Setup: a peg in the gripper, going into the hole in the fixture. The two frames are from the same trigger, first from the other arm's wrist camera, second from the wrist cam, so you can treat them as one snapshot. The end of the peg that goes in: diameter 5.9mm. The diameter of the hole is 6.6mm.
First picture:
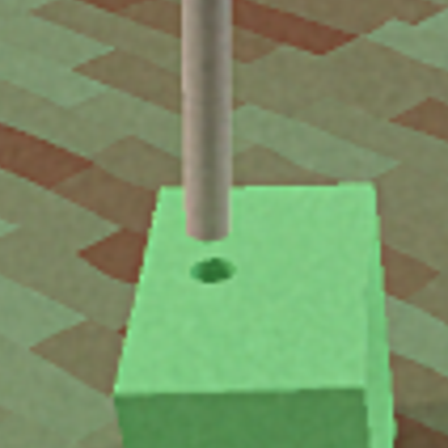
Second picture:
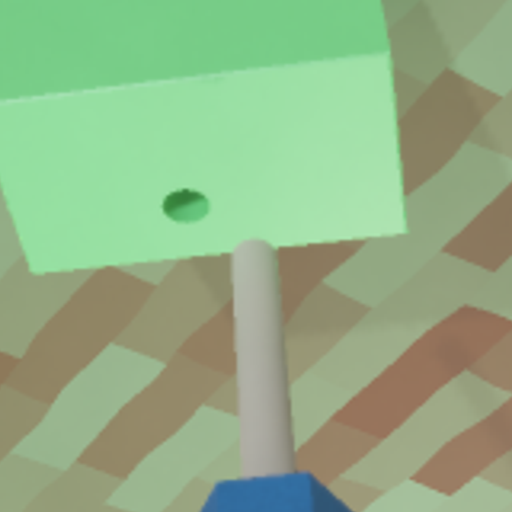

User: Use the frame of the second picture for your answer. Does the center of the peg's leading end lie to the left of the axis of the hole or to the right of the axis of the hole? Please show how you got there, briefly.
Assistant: Tip at [254, 255], hole at [186, 206]
Gap along the axis ≈ 11.8 mm
Pushed straight in, it lands at [250, 190]
Its miss has a component of 65.1 px to the right
Scale that way ≈ 7.31 px/mm
Offset = 65.1 / 7.31 = 8.9 mm
So: Right
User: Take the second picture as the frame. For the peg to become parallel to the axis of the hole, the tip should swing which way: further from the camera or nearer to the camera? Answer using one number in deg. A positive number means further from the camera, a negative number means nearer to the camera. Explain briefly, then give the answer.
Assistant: If it were straight, the peg would be seen about 48° from end-on
It's seen about 40° from end-on
Its rear end leans 48 - 40 = 8° nearer to the camera, so its tip points further from the camera
So: -8
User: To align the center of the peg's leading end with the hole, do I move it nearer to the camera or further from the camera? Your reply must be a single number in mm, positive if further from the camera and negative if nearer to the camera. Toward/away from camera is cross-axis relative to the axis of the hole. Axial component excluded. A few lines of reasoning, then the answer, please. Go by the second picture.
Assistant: The second picture: tip at [254, 255], hole at [186, 206]
The first picture: tip at [207, 231], hole at [213, 270]
Let g be the gap along the axis, d the offset away from the second picture's camera, and s the offset to the right in the second picture
s ≈ 8.9 mm
In the second picture it looks 6.2 mm out along the axis: 0.72 g + 0.7 d - 0.02 s = 6.2
In the first picture it looks 0.0 mm across the axis (right is positive): -0.95 d - 0.31 s = 0.0
Solving: g = 11.7 mm, d = -2.9 mm
So: 2.9
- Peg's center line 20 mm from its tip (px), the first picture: [206, 96]
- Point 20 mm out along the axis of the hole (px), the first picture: [192, 143]
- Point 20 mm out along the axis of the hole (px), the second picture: [185, 321]
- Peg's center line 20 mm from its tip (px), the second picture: [262, 366]
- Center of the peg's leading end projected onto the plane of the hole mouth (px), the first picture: [219, 305]
